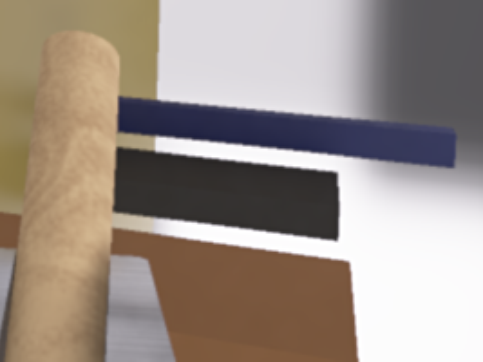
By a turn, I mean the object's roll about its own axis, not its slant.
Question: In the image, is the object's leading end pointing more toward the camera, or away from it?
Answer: Away
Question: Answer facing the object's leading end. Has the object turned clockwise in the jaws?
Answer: Yes
